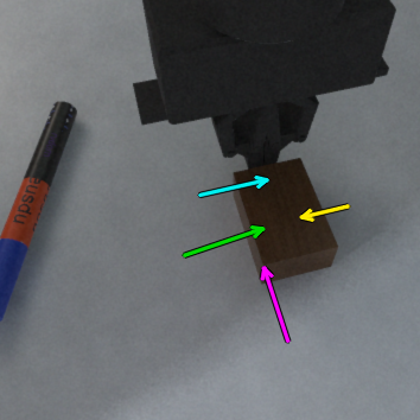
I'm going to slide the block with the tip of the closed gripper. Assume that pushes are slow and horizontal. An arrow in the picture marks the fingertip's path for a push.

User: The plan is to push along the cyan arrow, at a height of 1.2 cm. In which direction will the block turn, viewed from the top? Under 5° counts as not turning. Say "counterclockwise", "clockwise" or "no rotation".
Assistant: clockwise
